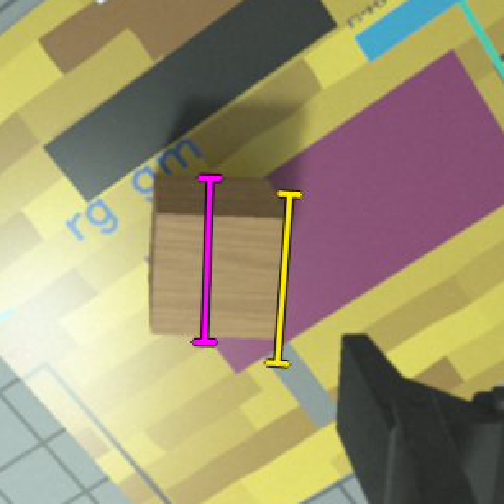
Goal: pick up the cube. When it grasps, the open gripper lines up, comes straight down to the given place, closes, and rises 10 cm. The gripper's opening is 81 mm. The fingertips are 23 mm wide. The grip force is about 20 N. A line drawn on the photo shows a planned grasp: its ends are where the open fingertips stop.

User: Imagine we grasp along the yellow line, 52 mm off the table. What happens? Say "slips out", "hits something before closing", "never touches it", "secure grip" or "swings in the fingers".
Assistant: secure grip
